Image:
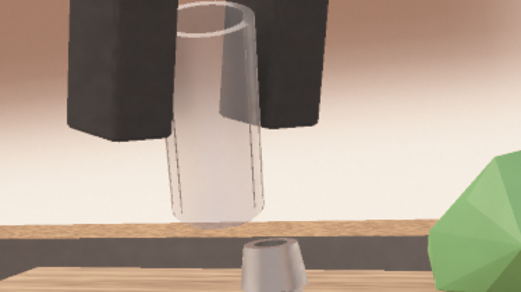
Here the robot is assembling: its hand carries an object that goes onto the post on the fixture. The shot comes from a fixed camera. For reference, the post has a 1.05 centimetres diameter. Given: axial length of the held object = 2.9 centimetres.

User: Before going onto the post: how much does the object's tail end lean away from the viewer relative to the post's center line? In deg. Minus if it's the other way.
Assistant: -19.4
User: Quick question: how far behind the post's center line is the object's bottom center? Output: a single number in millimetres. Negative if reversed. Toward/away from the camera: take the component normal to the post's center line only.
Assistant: -6.2
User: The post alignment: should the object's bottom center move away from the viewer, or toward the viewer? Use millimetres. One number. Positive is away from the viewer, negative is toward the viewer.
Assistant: 6.2
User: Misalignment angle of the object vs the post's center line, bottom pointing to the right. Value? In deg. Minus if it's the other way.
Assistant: -1.6
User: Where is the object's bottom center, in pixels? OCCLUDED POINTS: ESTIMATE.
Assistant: [218, 207]
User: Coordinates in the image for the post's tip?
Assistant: [270, 243]
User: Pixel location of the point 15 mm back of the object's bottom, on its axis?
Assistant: [211, 113]
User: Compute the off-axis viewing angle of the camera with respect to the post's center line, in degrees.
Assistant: 79.8
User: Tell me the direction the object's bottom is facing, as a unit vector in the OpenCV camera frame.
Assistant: [0.08, 0.83, 0.55]
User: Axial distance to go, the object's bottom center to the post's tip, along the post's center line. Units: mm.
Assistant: 7.2 mm
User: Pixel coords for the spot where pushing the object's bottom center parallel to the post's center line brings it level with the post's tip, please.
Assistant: [222, 255]
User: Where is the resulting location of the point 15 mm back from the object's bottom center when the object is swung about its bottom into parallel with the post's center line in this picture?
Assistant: [208, 104]
